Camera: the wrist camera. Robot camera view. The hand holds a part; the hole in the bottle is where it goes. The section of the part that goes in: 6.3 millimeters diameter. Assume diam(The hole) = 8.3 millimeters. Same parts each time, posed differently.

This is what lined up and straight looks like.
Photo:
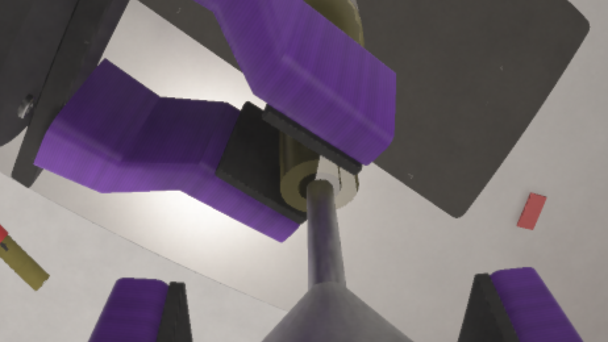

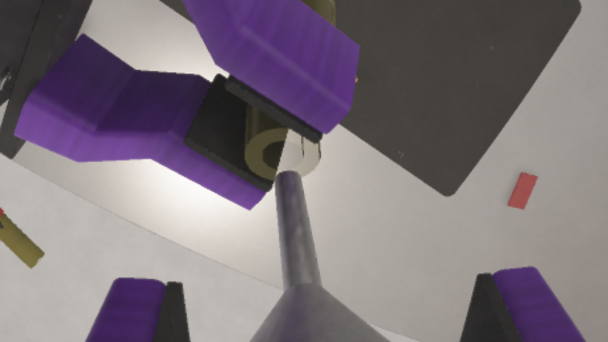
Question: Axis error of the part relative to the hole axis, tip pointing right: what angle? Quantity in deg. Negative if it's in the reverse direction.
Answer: -5
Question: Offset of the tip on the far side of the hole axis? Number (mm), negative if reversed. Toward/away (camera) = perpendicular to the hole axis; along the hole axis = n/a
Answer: -1.7
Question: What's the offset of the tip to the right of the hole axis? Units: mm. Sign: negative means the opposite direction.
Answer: 0.8
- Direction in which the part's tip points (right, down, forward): [-0.09, -0.66, 0.74]
